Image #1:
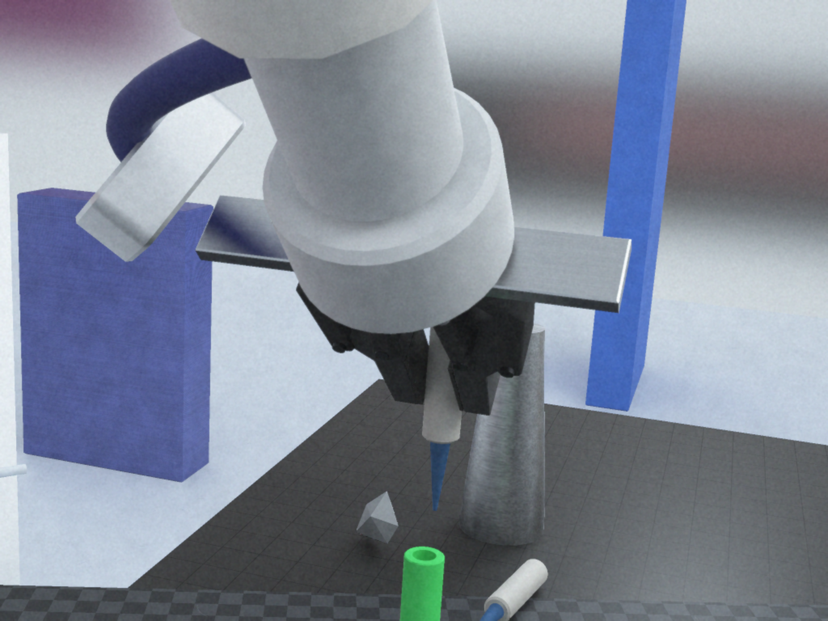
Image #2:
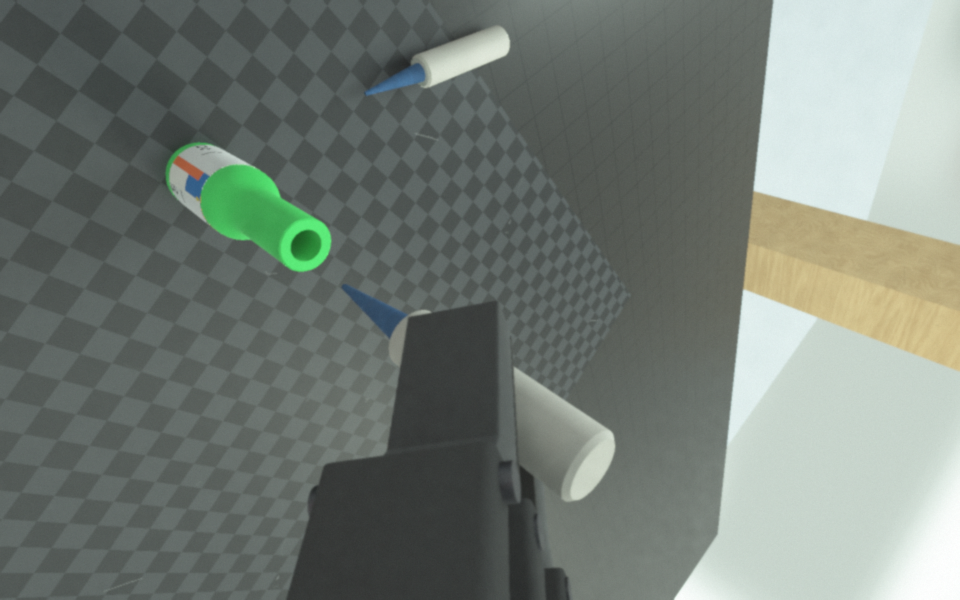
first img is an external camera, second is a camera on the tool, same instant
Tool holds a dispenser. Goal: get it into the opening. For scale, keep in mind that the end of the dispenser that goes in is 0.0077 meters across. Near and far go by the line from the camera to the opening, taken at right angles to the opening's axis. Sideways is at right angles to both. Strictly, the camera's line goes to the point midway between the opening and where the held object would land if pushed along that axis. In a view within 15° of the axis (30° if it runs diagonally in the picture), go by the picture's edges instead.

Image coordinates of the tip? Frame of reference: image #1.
[434, 510]

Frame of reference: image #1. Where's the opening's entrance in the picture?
[424, 555]

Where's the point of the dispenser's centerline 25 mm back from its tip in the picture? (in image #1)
[440, 445]

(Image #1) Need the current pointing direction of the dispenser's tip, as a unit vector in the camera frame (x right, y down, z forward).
[-0.07, 0.97, 0.25]

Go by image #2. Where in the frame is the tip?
[344, 286]

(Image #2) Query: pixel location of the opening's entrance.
[306, 245]

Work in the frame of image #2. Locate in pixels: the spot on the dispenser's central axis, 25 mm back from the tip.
[404, 330]

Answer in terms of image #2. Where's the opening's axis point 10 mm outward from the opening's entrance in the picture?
[325, 258]

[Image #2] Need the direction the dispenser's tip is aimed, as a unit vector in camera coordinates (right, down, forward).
[-0.68, -0.40, 0.62]

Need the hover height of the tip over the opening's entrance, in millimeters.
19.5 mm

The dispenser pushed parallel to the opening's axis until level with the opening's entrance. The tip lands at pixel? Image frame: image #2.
[305, 259]

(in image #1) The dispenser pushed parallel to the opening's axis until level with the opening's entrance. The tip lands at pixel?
[431, 559]

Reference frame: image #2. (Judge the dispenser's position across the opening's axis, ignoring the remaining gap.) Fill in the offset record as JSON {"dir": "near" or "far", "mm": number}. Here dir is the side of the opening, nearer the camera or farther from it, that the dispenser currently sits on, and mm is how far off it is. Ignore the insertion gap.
{"dir": "far", "mm": 2.5}

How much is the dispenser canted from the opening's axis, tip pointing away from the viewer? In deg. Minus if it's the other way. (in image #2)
0

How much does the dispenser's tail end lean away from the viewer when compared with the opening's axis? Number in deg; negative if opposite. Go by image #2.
0

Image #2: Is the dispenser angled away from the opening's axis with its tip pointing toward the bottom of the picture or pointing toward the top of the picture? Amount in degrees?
up, 1°

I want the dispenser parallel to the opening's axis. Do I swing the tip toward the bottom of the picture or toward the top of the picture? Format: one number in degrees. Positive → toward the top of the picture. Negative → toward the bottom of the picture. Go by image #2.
-1

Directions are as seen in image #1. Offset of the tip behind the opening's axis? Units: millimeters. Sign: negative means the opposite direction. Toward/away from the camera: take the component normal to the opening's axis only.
-3.0

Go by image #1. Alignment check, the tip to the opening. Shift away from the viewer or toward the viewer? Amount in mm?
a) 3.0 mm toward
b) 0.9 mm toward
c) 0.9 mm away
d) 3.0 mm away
d

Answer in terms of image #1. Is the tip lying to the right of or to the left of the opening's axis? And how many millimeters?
right, 2.7 mm

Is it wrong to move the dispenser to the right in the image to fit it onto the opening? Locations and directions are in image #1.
Yes
